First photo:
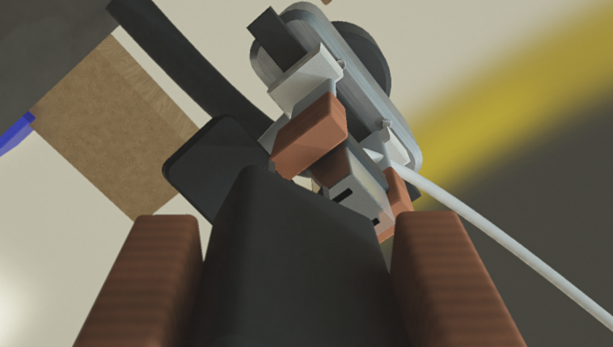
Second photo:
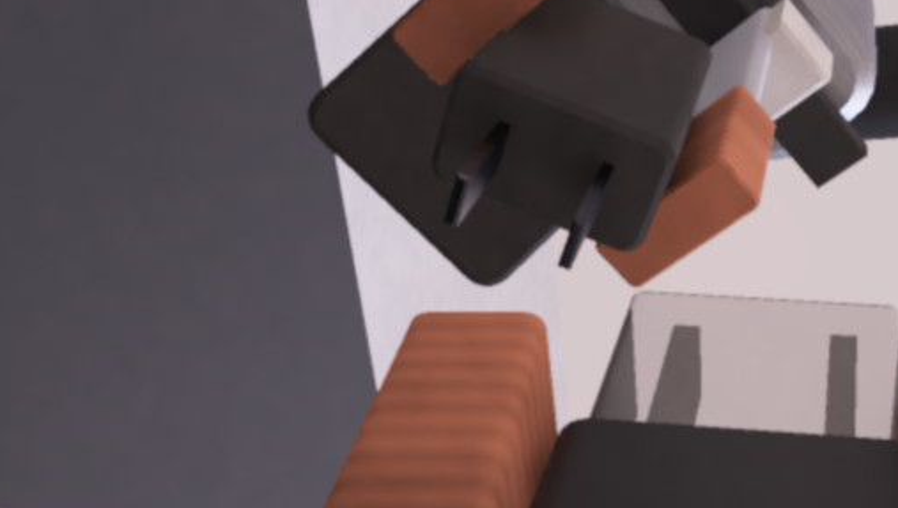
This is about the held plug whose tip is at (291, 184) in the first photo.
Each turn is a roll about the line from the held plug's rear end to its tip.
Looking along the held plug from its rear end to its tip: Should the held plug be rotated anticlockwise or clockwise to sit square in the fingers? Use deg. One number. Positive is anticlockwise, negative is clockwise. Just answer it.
29
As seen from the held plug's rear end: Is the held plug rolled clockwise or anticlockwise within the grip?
Clockwise
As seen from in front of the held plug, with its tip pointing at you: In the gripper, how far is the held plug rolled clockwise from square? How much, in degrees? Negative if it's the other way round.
-29
